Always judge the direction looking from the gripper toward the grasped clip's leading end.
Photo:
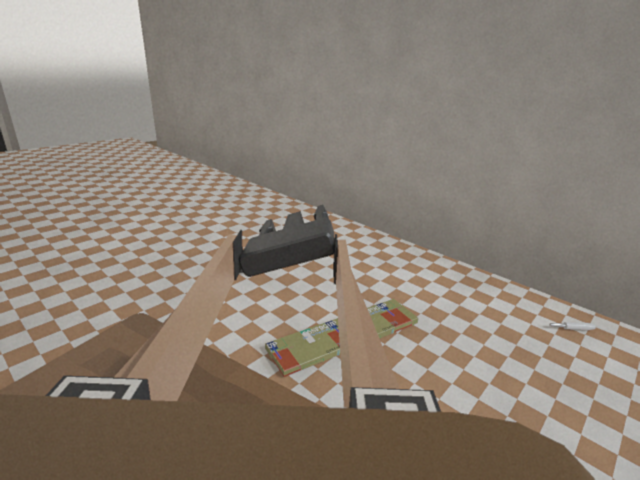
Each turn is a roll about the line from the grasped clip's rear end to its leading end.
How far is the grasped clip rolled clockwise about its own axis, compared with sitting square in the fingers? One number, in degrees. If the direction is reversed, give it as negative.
-19
